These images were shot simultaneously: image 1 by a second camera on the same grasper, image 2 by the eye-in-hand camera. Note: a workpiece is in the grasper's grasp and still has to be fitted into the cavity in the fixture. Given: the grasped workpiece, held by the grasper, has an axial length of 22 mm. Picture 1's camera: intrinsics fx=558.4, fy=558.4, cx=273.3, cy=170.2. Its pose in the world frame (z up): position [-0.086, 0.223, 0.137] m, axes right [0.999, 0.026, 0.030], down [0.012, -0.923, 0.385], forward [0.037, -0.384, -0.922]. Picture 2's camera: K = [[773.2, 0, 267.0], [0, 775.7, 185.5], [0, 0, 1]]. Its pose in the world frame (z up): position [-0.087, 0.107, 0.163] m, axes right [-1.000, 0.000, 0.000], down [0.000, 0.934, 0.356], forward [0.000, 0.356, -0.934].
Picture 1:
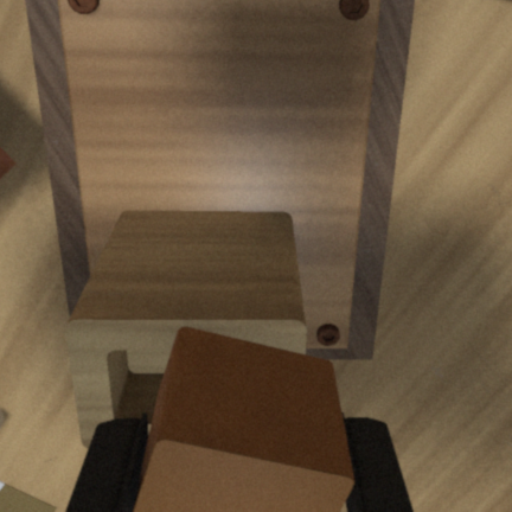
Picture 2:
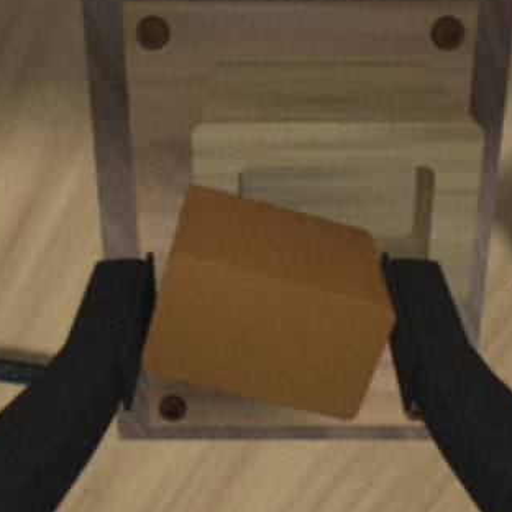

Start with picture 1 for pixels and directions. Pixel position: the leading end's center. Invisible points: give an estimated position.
[245, 379]
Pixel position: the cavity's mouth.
[189, 388]
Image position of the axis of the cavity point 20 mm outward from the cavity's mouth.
[173, 493]
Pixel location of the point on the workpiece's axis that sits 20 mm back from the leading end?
[242, 488]
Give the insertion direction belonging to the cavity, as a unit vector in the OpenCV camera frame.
[-0.03, -0.38, 0.92]
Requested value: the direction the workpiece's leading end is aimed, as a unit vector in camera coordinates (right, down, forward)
[-0.03, -0.38, 0.92]
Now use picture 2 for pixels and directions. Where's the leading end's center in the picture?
[266, 257]
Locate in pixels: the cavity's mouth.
[335, 221]
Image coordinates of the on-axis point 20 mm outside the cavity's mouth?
[349, 289]
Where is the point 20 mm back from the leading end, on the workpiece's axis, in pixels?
[266, 332]
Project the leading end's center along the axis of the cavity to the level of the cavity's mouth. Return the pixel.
[266, 249]
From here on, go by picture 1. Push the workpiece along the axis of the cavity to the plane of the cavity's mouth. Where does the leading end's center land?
[245, 368]
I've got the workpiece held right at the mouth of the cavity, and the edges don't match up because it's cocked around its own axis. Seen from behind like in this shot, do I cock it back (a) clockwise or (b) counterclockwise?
b
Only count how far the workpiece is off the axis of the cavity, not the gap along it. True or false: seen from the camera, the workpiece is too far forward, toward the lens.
True
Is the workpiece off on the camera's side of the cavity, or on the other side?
the camera's side
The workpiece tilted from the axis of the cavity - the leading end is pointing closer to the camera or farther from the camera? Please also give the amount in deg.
0°
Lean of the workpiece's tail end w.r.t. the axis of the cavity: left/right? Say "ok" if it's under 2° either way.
ok
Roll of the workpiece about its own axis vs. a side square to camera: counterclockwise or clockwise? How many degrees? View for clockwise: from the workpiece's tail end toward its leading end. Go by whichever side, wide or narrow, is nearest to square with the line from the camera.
Clockwise, 16°
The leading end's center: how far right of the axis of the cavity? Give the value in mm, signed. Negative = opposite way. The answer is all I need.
+9.4
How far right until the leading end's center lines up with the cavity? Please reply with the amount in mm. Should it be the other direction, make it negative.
-9.4
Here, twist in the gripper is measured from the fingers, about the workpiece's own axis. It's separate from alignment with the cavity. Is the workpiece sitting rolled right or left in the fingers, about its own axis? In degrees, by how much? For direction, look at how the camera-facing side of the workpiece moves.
Right, 16°
